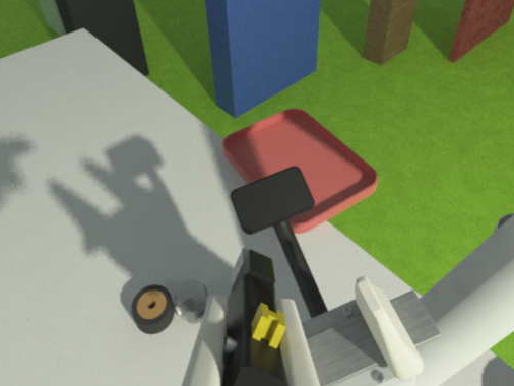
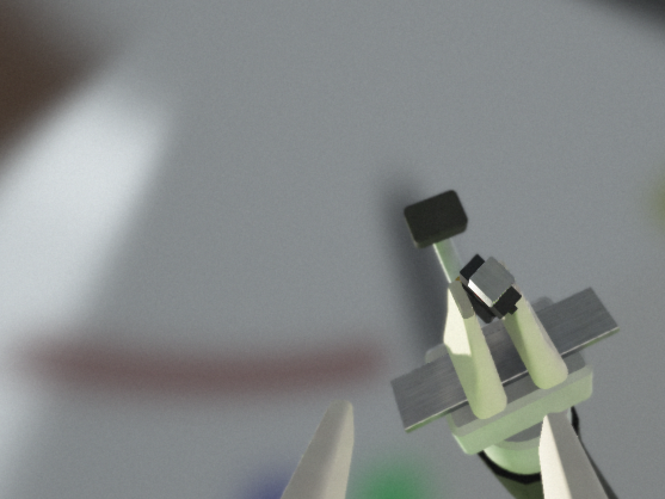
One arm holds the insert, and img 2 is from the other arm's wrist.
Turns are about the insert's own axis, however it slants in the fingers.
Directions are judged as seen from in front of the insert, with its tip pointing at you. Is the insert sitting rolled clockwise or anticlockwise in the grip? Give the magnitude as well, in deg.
21° anticlockwise
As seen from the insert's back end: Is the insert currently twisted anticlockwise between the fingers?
no
